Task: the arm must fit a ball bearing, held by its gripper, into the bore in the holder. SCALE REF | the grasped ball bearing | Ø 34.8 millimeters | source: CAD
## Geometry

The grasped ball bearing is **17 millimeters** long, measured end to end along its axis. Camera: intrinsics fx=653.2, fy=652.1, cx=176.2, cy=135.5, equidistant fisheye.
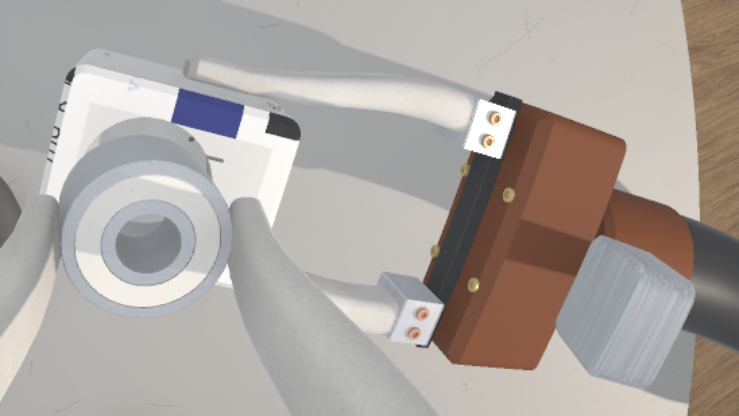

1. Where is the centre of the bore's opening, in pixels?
[145, 183]
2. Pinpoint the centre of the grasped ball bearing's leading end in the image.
[136, 210]
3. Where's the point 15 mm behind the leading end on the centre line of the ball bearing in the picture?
[146, 239]
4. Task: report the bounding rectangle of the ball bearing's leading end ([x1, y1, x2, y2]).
[58, 135, 212, 278]
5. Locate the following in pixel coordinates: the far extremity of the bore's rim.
[143, 245]
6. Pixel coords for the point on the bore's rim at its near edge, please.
[147, 117]
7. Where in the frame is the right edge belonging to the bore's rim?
[212, 184]
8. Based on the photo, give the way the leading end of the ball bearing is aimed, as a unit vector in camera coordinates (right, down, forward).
[-0.19, -0.28, 0.94]
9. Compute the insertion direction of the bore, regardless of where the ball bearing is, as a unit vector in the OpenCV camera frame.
[-0.04, -0.22, 0.97]
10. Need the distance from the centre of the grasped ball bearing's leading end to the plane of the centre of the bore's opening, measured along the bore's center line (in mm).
26 mm
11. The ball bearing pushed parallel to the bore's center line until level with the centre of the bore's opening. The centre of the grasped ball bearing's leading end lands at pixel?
[138, 176]
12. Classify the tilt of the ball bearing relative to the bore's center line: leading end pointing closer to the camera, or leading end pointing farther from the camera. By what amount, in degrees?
closer, 4°
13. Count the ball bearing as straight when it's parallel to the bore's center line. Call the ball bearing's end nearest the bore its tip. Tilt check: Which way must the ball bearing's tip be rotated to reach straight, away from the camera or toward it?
The tip must be rotated 4° away from the camera.
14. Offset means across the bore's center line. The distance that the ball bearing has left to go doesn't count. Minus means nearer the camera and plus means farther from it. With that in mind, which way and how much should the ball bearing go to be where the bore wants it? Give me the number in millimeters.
+2 mm
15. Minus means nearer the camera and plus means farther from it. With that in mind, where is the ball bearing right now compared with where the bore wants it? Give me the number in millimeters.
-2 mm
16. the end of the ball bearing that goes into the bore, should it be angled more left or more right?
right
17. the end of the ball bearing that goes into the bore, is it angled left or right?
left
